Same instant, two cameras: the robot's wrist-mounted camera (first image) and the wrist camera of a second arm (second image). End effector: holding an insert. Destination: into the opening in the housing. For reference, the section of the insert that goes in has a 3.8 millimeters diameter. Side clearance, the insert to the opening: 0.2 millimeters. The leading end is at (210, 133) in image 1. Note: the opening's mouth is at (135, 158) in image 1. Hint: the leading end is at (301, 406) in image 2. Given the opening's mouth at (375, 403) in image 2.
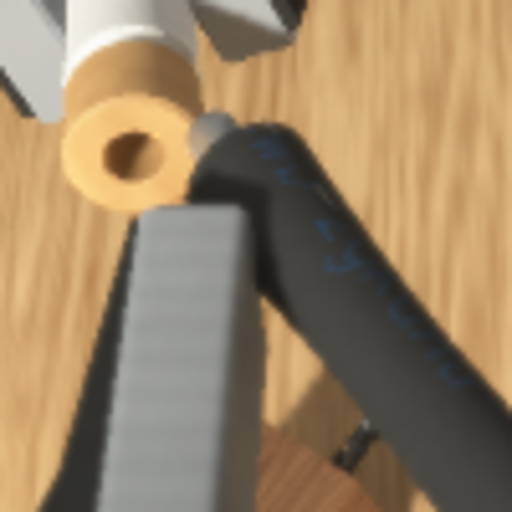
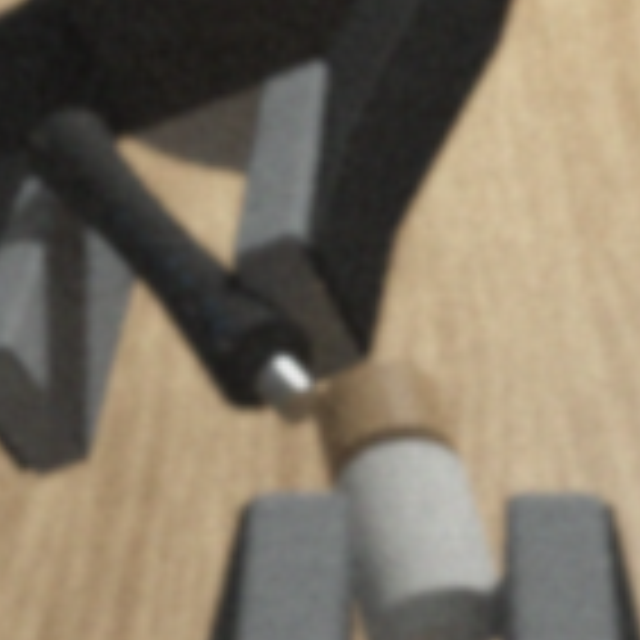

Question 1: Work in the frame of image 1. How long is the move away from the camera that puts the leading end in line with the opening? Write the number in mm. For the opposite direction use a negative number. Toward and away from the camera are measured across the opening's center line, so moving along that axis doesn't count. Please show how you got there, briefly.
Image 1: leading end at (210, 133), opening at (135, 158)
Image 2: leading end at (301, 406), opening at (375, 403)
Let g be the gap along the axis, d the offset away from image 1's camera, and s the offset to the right in image 1
s ≈ 5.2 mm
In image 1 it looks -1.5 mm out along the axis: 0.6 g + 0.8 d - 0.03 s = -1.5
In image 2 it looks 1.3 mm out along the axis: 0.73 g - 0.65 d - 0.2 s = 1.3
Solving: g = 1.0 mm, d = -2.4 mm
Answer: 2.4
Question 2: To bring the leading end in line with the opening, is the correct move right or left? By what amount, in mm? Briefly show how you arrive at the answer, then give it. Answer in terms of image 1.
Leading end at (210, 133), opening at (135, 158)
Gap along the axis ≈ 1.0 mm
Pushed straight in, it lands at (209, 125)
Its miss has a component of 76.1 px right
Scale that way ≈ 14.63 px/mm
Offset = 76.1 / 14.63 = 5.2 mm
Answer: Left, 5.2 mm
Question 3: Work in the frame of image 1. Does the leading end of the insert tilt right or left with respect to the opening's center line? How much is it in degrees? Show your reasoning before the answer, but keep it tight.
Leading end at (210, 133)
30 mm back along its center line: (432, 406)
If it were straight, that would be at (240, 460)
The difference has a component of 196.0 px right
At about 18.31 px/mm, that's 196.0 / 18.31 = 10.7 mm
Its back end leans asin(10.7 / 30) = 21° that way, so its leading end points left
Answer: Left, 21 degrees
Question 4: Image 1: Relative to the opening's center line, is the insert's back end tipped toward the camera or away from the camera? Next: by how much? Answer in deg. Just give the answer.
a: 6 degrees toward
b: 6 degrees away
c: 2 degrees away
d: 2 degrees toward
d
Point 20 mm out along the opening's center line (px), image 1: (141, 359)
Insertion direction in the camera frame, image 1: [-0.12, -0.64, 0.76]
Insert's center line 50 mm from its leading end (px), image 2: (74, 156)
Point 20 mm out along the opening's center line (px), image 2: (332, 243)
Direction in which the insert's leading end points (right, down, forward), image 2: [0.53, 0.60, -0.61]
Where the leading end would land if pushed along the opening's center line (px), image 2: (303, 415)
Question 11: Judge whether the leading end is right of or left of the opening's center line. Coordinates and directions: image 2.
Left
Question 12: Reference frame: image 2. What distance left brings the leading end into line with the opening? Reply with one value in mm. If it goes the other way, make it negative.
-5.7
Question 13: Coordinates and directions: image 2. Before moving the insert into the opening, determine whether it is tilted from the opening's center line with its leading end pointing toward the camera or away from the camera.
Toward
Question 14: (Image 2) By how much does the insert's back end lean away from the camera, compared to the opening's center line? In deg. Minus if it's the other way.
5
